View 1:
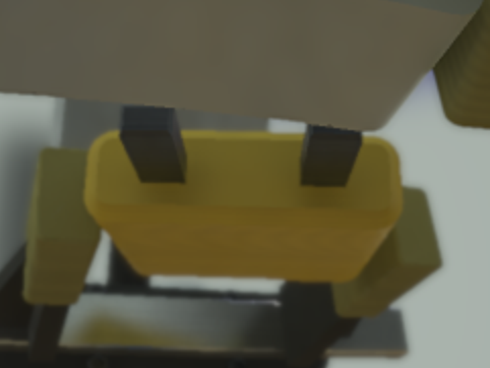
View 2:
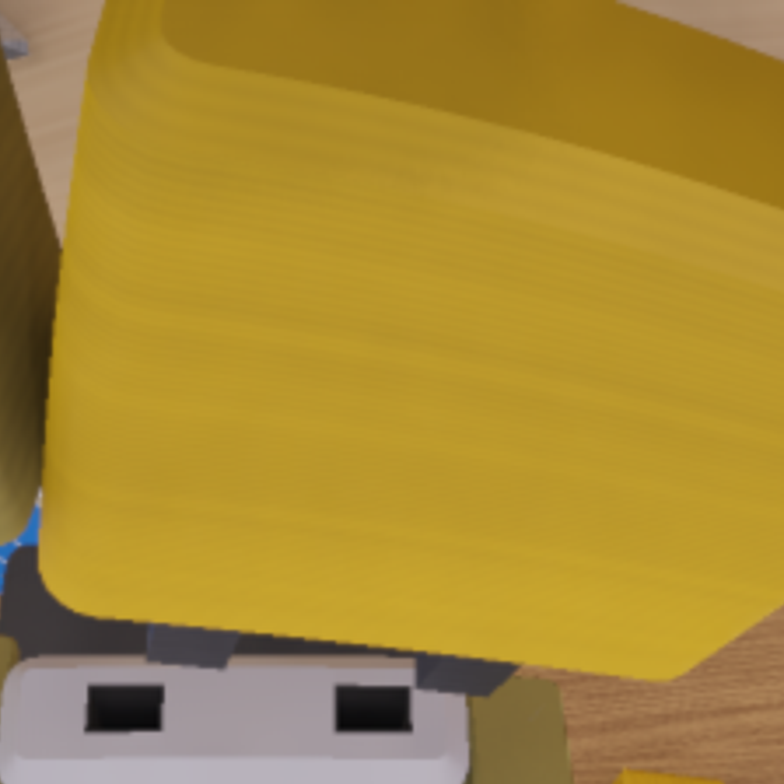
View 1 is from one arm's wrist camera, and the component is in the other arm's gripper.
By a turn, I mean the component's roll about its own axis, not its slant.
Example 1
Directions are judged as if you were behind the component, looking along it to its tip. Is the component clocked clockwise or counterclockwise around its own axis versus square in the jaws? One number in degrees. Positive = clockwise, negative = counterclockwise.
-3
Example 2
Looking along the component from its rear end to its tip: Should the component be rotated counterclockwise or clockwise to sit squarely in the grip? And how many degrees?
clockwise, 3 degrees
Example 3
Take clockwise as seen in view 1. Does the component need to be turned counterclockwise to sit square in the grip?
yes
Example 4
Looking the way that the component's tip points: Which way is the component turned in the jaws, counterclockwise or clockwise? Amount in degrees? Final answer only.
counterclockwise, 3 degrees
